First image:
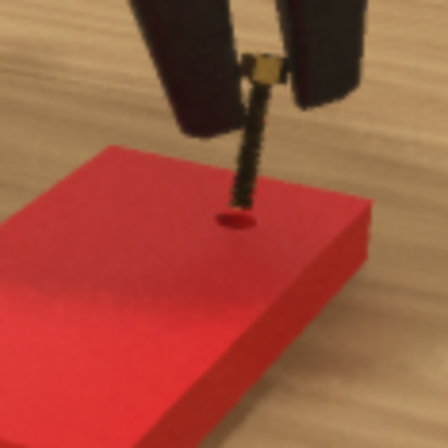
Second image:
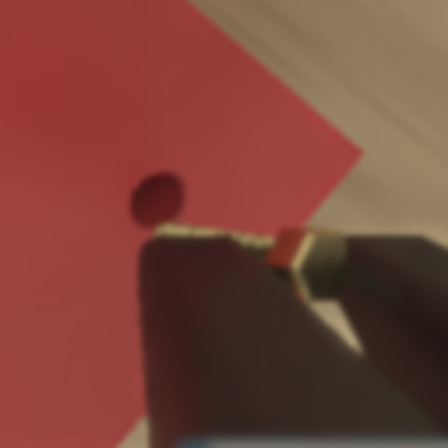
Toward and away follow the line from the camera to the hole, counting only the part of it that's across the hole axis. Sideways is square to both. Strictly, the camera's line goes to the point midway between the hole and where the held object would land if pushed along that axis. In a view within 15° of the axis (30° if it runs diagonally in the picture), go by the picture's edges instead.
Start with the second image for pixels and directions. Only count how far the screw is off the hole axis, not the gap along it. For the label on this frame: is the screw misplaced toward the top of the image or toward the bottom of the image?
Bottom

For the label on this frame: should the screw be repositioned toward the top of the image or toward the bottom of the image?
Top

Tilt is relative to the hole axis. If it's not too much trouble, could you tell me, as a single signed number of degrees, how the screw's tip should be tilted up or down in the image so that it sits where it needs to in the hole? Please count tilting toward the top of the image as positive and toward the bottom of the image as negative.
+20°

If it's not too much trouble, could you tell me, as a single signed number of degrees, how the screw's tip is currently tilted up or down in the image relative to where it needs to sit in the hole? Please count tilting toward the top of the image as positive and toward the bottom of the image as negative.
-20°

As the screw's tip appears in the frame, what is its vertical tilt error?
Tip tilted down
